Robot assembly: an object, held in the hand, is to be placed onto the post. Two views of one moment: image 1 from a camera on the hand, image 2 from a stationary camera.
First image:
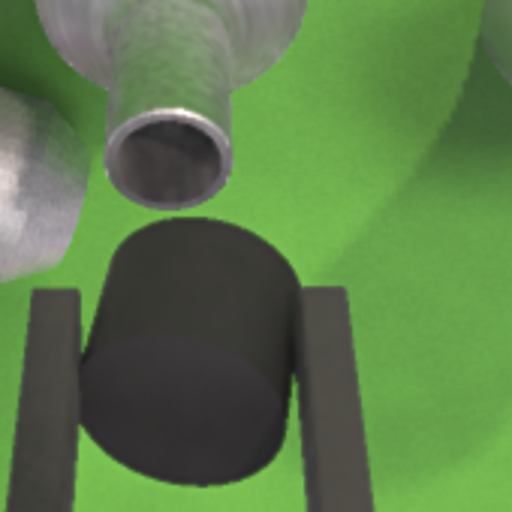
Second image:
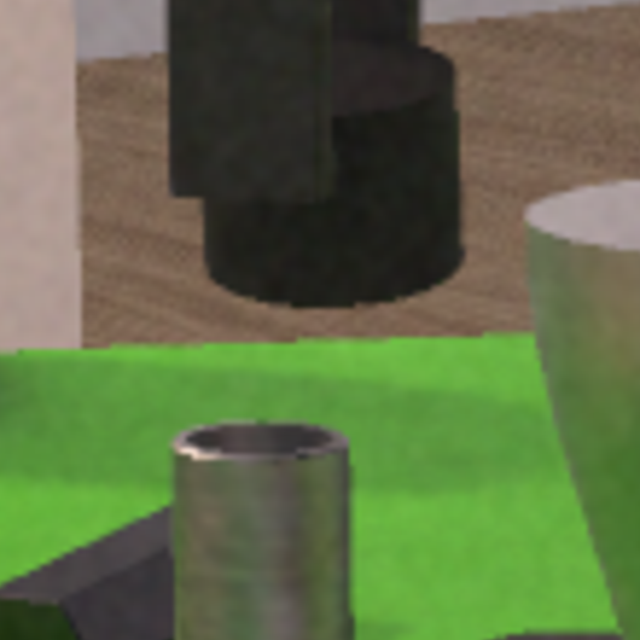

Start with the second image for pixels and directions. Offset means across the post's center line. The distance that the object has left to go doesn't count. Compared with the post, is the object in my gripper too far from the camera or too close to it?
It's too far from the camera.
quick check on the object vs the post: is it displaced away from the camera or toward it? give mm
away from the camera, 1.8 mm
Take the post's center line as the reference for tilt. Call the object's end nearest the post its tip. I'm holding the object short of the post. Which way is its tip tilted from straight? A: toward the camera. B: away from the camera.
B
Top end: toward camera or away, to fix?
away
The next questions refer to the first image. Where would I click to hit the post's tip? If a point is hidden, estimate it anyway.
[168, 162]
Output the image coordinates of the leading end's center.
[205, 289]
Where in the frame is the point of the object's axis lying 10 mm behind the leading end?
[185, 380]
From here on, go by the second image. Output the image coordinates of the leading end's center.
[334, 264]
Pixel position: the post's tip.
[259, 438]
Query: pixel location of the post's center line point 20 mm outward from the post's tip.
[253, 143]
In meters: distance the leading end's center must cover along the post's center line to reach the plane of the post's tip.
0.0114 m
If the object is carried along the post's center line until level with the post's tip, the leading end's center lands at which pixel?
[337, 432]
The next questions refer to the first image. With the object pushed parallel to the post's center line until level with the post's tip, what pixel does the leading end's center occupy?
[203, 199]
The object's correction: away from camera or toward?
Toward the camera.
